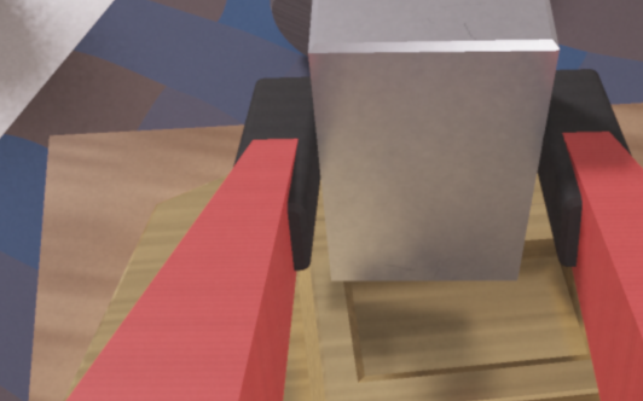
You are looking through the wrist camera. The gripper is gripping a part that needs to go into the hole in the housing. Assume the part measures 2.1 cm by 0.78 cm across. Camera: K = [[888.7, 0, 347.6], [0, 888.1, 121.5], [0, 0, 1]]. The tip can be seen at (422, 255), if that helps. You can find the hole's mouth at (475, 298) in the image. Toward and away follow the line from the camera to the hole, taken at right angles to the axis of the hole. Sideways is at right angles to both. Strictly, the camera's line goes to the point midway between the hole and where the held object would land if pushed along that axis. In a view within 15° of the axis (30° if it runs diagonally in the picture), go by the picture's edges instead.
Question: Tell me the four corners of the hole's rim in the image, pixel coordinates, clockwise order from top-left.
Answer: (347, 250), (571, 232), (608, 348), (366, 372)
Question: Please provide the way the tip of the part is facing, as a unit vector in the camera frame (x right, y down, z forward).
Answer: [0.04, 0.68, 0.74]
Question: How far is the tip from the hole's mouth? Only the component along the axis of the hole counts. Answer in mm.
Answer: 4.4 mm
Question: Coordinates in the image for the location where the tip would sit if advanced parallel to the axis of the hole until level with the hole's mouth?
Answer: (417, 272)
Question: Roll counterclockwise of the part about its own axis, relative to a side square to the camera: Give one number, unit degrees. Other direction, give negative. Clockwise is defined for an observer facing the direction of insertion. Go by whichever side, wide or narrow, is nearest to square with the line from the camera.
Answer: 4
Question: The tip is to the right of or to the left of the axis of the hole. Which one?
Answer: Left
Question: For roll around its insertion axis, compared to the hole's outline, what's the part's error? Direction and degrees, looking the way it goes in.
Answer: Clockwise 9°
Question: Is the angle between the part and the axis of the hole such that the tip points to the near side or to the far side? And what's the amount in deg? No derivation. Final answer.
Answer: Near side, 2°
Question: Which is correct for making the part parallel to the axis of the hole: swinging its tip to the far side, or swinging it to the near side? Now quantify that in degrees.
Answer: Far side, 2°
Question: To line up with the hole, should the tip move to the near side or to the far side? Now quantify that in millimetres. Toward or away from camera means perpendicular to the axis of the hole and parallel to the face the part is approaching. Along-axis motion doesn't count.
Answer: Near side, 0.2 mm
